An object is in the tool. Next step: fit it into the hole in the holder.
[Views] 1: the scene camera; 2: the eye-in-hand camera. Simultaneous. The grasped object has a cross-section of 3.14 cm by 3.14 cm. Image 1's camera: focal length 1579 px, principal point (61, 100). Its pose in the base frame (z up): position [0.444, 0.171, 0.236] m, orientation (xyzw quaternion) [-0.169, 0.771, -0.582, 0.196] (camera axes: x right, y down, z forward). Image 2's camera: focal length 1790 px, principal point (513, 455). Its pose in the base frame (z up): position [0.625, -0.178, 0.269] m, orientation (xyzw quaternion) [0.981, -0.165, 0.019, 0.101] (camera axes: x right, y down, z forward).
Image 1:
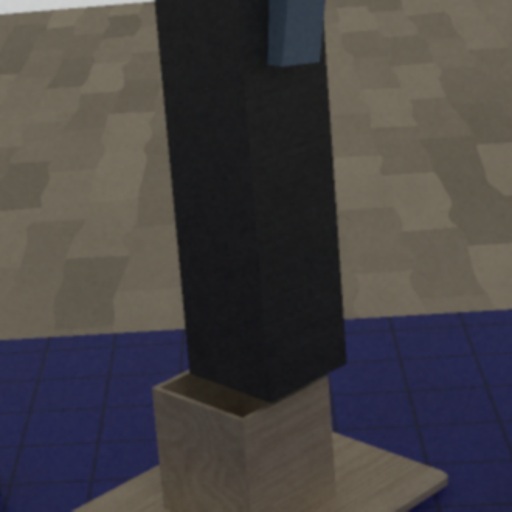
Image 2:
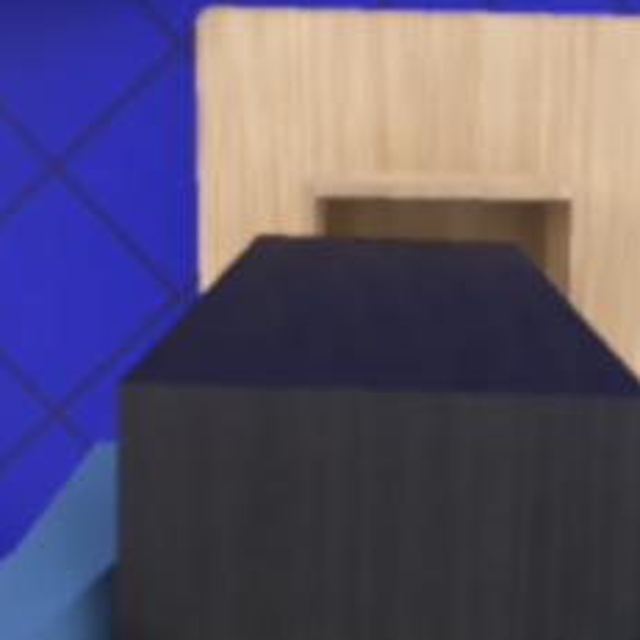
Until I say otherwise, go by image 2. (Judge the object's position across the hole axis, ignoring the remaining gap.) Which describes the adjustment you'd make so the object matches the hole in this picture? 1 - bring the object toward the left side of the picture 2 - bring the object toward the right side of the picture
2
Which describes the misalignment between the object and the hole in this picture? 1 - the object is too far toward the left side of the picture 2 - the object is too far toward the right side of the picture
1
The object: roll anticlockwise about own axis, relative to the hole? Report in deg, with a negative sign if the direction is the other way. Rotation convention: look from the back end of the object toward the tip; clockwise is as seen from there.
-1.2
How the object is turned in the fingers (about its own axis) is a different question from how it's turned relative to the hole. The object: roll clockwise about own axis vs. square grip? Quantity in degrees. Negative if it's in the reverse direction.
+1.2
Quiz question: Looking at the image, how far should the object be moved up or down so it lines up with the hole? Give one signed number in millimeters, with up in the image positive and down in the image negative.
+4.2 mm
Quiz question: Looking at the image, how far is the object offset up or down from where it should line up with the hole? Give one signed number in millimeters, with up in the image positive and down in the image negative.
-4.2 mm
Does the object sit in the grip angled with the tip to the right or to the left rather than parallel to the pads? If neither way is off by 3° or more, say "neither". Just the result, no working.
neither
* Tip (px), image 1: (267, 368)
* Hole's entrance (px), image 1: (239, 382)
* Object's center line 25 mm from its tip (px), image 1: (261, 286)
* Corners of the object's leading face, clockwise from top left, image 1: (189, 373), (265, 337), (347, 363), (270, 403)
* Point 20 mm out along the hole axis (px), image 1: (233, 316)
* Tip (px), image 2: (384, 364)
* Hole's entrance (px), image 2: (442, 326)
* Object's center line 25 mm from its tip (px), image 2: (384, 397)
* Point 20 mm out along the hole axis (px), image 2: (448, 347)
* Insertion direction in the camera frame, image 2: [-0.07, -0.19, 0.98]
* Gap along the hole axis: 4.5 mm
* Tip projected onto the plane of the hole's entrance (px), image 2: (384, 359)
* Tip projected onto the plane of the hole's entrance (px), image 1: (268, 383)
